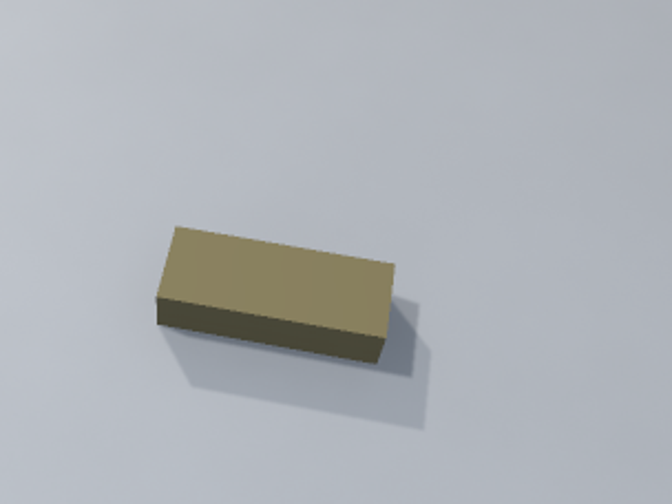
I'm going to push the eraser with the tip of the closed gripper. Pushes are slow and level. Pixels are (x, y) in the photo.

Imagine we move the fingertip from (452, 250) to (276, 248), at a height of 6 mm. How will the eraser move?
It slides along with almost no turn.
